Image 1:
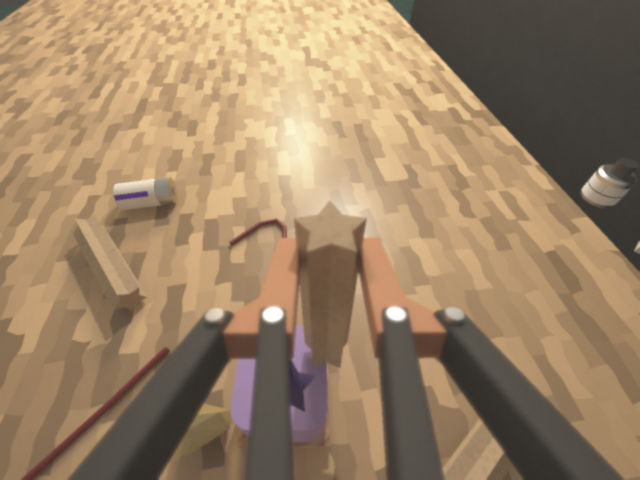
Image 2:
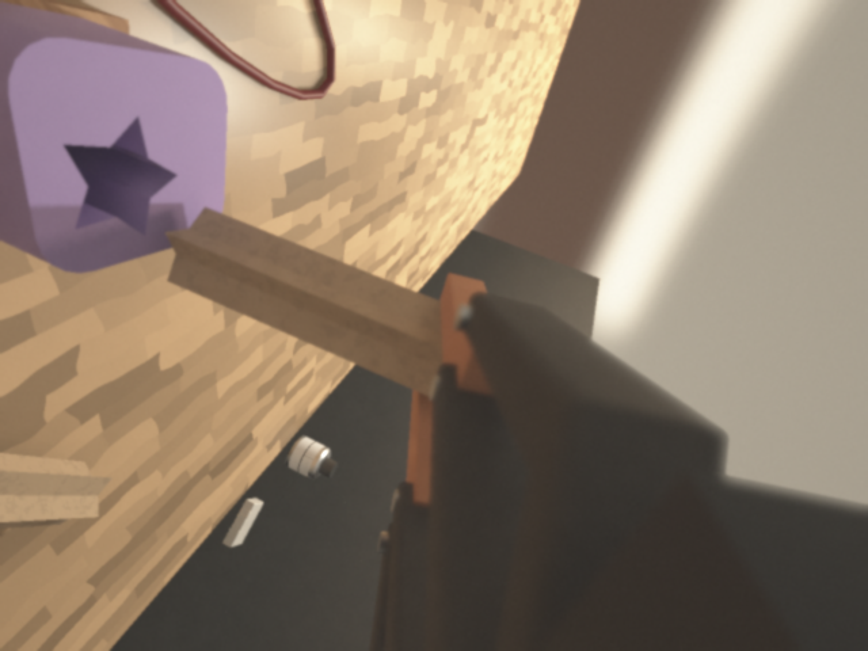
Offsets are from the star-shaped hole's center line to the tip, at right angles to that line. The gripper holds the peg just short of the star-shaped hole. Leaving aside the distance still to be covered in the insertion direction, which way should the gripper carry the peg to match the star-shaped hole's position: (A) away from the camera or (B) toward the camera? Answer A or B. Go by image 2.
B
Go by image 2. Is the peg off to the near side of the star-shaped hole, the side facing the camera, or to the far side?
far
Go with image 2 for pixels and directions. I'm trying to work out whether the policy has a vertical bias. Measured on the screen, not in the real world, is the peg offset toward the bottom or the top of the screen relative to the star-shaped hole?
Bottom
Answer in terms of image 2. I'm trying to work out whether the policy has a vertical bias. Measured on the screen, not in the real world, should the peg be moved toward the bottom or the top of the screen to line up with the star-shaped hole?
Top
